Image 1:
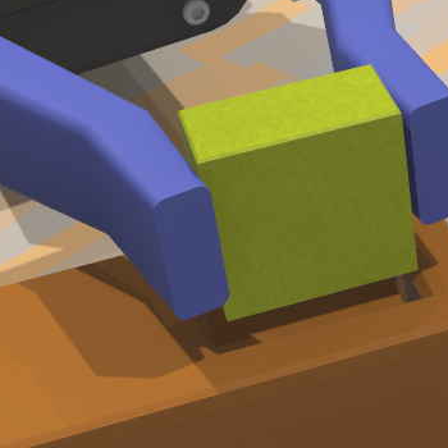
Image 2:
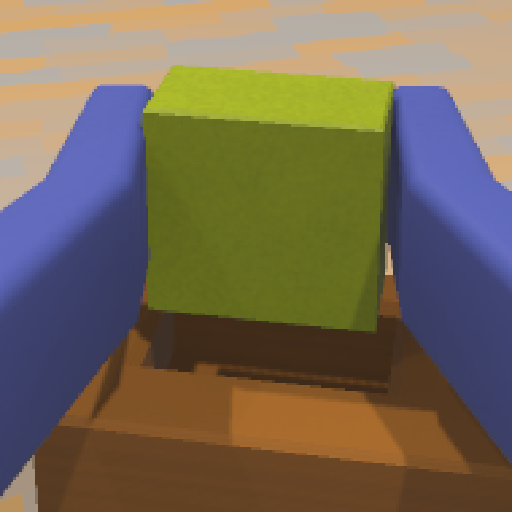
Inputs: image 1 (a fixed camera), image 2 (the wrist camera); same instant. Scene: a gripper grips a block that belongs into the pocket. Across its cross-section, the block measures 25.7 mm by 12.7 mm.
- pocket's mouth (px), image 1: (306, 286)
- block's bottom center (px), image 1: (311, 269)
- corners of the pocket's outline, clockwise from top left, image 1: (195, 281), (388, 230), (421, 292), (217, 348)
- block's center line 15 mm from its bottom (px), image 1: (297, 176)
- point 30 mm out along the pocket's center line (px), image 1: (276, 98)
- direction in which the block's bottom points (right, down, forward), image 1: [0.10, 0.85, 0.51]
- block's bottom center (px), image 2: (270, 291)
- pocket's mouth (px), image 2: (273, 332)
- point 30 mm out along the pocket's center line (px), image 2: (275, 97)
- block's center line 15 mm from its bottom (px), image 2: (271, 176)
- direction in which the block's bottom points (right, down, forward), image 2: [-0.02, 0.94, 0.35]
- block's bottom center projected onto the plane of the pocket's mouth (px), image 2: (270, 322)
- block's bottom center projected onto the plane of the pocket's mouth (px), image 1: (315, 294)

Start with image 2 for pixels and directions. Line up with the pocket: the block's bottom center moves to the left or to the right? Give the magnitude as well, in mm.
0 mm

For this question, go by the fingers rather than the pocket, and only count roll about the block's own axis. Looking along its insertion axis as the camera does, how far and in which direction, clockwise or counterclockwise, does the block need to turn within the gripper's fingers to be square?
It needs to turn 10° counterclockwise in the fingers.

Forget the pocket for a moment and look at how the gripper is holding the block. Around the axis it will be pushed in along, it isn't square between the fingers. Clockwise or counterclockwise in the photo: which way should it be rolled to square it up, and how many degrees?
counterclockwise, 10 degrees

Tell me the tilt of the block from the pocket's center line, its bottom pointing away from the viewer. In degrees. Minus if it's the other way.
0

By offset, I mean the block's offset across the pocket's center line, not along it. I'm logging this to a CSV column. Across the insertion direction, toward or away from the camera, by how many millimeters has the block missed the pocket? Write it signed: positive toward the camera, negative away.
-2

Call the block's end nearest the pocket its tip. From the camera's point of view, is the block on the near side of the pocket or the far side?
The far side.

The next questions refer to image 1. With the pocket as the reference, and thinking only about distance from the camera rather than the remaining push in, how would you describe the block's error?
Closer to the camera than the target

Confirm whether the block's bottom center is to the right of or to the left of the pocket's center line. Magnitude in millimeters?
1 mm right
